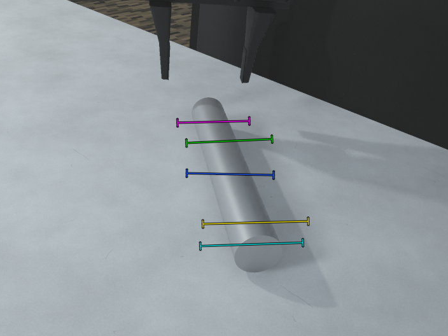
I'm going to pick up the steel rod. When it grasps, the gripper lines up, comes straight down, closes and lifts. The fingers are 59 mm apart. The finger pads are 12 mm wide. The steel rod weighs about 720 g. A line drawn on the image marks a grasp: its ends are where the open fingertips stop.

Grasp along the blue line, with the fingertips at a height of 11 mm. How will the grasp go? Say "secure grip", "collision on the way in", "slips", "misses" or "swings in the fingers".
secure grip
